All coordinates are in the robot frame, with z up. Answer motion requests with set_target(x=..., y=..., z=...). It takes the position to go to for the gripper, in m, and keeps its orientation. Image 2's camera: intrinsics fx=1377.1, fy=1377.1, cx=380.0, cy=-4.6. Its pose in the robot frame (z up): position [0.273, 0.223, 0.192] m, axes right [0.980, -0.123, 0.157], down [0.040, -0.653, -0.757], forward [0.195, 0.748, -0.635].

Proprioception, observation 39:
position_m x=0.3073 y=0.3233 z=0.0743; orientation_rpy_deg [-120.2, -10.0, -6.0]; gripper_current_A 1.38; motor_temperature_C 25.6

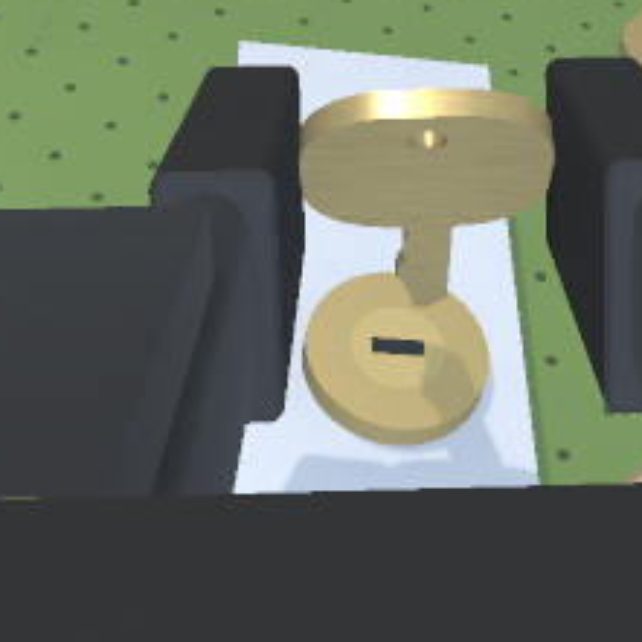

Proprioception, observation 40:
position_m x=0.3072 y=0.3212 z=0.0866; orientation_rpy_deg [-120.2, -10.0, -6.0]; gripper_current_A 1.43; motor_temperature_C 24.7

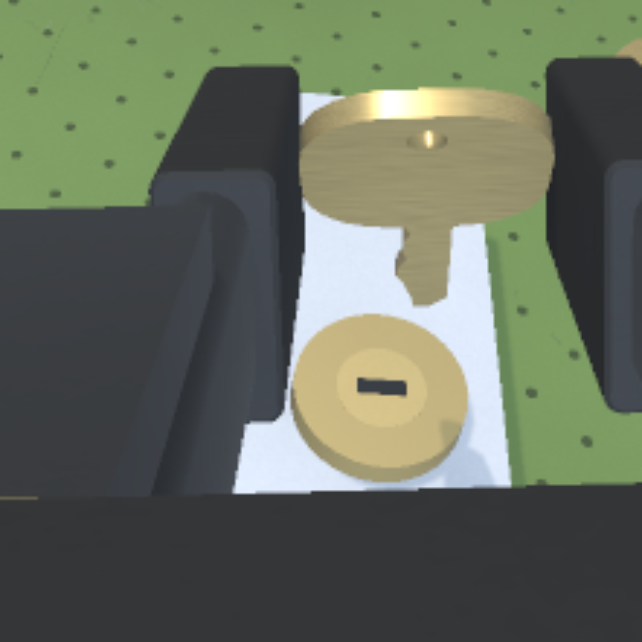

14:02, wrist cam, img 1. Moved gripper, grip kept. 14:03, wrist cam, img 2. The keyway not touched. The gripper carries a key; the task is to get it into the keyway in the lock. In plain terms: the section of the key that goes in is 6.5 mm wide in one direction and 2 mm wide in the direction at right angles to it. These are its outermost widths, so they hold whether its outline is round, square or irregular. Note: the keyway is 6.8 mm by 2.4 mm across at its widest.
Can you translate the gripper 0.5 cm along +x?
set_target(x=0.3122, y=0.3212, z=0.0866)
